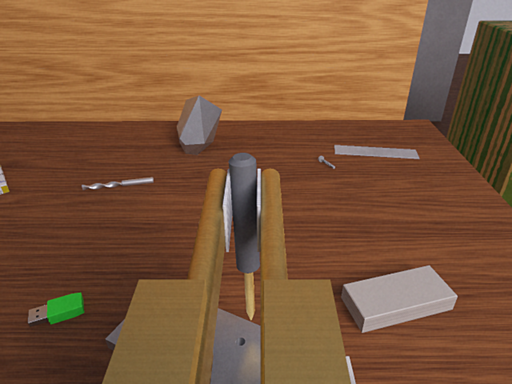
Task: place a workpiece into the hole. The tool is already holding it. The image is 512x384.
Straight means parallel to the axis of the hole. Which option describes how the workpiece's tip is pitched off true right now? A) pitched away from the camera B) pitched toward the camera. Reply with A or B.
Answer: B
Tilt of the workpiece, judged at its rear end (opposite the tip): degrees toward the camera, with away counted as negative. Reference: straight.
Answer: -3°
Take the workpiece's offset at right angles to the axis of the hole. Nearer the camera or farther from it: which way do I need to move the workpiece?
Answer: Nearer the camera.
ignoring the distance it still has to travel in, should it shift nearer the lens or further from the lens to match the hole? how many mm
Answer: nearer the lens, 6.4 mm
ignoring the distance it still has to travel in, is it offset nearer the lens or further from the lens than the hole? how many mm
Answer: further from the lens, 6.4 mm
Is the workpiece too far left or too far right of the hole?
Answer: right
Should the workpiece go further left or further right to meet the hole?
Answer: left
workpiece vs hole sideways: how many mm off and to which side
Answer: 6.3 mm, right
